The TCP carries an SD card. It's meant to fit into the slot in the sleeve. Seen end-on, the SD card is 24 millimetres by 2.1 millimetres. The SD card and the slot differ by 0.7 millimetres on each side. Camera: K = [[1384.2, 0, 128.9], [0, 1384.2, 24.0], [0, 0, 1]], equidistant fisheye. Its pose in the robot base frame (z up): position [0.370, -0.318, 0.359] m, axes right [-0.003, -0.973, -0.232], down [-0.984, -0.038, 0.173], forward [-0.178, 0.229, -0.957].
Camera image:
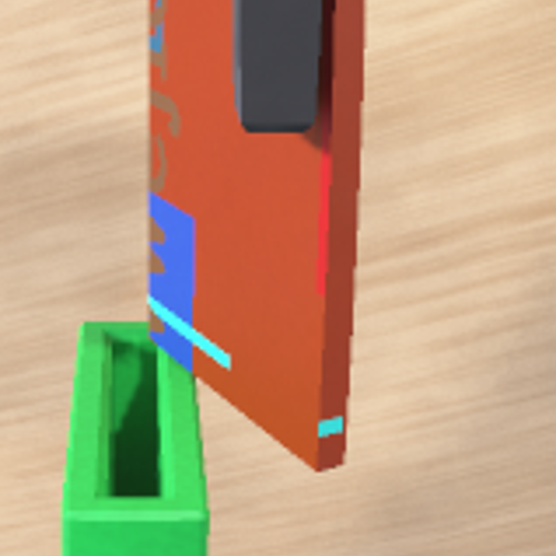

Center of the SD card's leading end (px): (236, 398)
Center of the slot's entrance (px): (135, 403)
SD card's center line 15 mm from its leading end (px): (241, 192)
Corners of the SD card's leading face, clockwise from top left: (147, 339), (172, 335), (344, 467), (315, 474)
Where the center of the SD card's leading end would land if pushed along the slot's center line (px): (236, 400)

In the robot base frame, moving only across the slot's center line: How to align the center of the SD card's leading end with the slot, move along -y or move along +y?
+y

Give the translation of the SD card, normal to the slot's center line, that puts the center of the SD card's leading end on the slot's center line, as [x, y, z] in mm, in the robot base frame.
[0.0, 6.8, 1.9]

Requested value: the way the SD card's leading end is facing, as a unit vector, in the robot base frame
[-1.00, 0.00, 0.00]

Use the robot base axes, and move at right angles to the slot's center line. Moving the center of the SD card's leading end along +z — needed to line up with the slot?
Yes

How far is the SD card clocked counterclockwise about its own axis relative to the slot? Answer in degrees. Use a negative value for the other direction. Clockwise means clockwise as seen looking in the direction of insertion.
25

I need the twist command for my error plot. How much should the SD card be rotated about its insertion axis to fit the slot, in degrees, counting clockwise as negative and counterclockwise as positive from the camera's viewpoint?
-25°
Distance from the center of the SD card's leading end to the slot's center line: 7.0 mm
